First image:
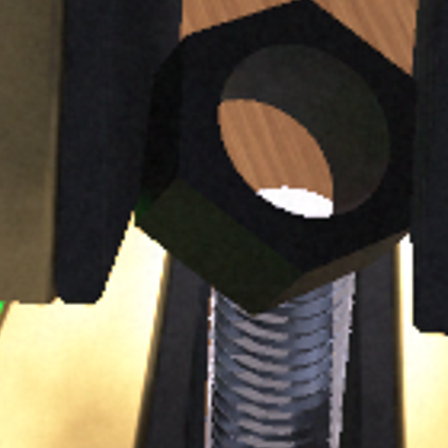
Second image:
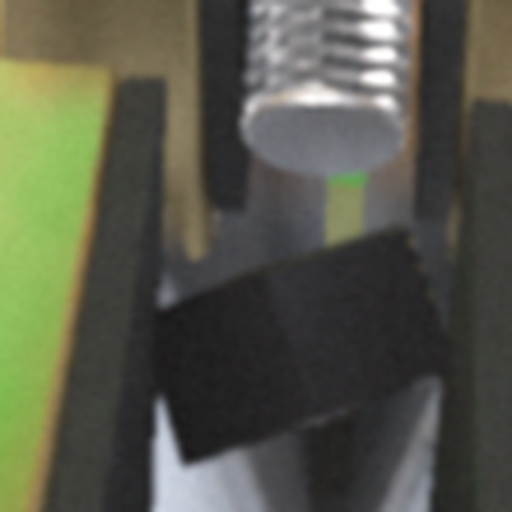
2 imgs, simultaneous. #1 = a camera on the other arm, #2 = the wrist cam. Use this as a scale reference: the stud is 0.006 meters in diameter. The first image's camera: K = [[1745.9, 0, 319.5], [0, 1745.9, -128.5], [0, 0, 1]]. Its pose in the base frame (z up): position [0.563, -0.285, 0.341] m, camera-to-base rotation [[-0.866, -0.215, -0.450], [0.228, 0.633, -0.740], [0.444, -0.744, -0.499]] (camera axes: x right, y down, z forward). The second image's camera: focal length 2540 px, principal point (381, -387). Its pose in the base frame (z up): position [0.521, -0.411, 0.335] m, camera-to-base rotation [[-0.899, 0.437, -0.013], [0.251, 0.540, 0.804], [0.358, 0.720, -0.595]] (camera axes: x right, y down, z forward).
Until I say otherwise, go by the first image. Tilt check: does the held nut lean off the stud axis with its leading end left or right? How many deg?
left, 21 degrees
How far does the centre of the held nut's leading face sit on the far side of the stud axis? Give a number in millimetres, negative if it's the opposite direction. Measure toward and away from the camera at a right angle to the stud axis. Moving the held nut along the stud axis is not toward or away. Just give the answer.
-1.6
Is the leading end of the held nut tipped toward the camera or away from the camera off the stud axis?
away
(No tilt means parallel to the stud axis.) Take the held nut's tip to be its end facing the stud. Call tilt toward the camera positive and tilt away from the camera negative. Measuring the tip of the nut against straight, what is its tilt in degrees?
-22°
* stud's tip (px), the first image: (286, 234)
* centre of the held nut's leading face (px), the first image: (253, 180)
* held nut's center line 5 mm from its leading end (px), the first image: (304, 129)
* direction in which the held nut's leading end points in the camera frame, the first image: [-0.40, 0.51, 0.76]
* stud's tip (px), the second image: (324, 139)
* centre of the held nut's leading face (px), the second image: (277, 272)
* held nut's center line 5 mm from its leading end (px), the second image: (323, 415)
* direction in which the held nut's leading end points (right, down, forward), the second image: [-0.33, -0.90, 0.29]
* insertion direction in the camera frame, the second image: [0.03, -0.76, 0.64]
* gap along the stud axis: 4.3 mm
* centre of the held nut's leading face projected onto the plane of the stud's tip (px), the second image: (284, 159)
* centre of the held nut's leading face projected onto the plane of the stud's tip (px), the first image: (249, 260)
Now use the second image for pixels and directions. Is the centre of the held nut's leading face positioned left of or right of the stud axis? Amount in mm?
left, 1.4 mm
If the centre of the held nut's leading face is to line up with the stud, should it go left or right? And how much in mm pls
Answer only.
right, 1.4 mm
